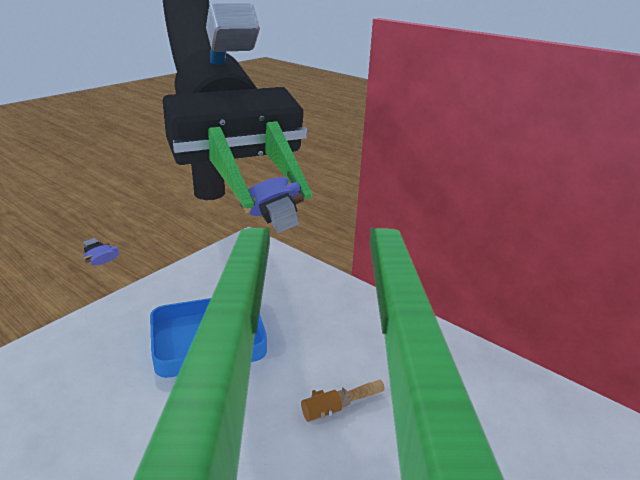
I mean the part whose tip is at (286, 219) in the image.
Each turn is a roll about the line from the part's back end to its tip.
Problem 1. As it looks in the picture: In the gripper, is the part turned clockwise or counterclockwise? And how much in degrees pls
Counterclockwise, 15 deg

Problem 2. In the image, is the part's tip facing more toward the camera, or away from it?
Toward

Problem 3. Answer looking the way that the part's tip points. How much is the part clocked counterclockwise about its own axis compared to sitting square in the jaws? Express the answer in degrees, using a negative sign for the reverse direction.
-15
